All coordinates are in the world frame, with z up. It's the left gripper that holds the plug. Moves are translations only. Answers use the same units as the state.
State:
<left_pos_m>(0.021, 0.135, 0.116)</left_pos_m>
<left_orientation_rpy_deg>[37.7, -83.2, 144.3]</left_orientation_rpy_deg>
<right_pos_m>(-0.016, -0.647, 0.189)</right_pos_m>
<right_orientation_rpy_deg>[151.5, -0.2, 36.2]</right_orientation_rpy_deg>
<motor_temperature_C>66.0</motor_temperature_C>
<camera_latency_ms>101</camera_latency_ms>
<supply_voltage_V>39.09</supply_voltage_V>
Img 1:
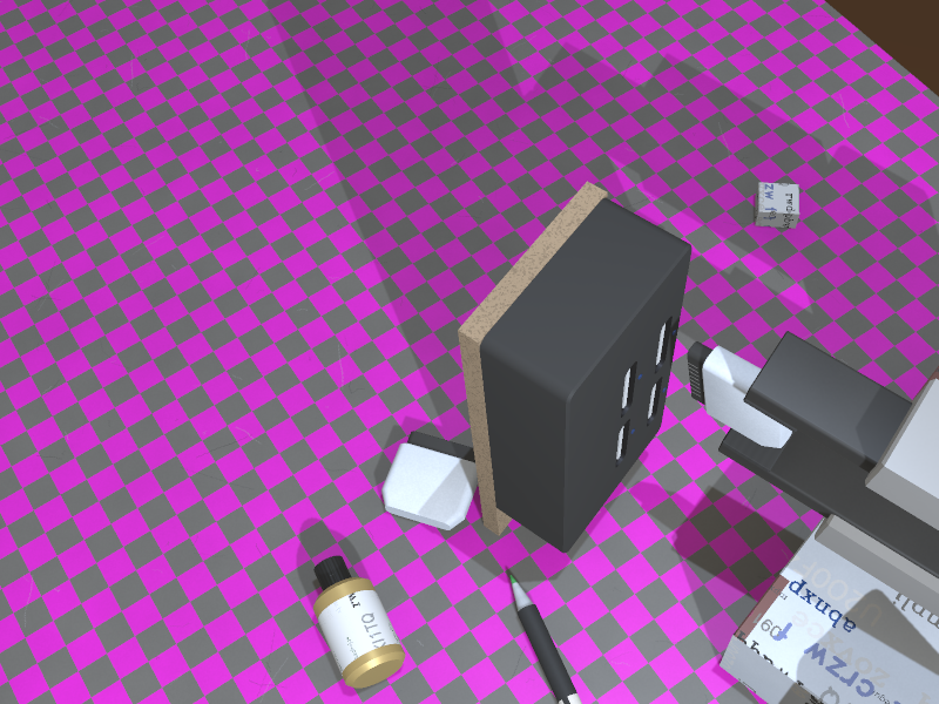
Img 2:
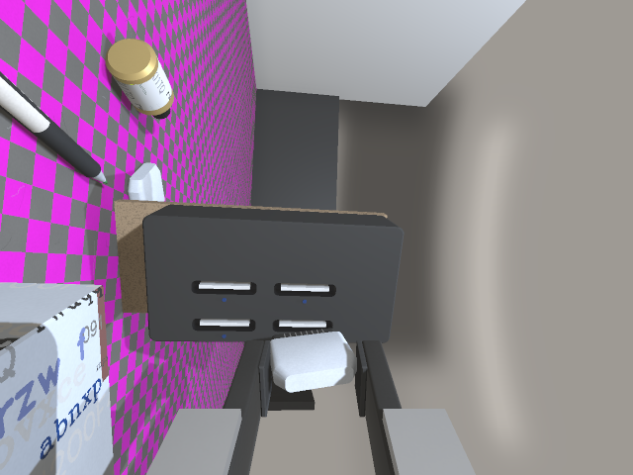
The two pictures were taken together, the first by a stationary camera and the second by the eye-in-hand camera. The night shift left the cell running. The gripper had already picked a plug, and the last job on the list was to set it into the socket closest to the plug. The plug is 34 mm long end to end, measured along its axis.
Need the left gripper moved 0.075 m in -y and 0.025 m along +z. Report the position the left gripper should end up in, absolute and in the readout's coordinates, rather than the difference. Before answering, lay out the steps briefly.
Now at (0.021, 0.135, 0.116)
Move by (0.000, -0.075, 0.025)
x: 0.021 + 0.000 = 0.021
y: 0.135 - 0.075 = 0.060
z: 0.116 + 0.025 = 0.141
Final answer: (0.021, 0.060, 0.141)
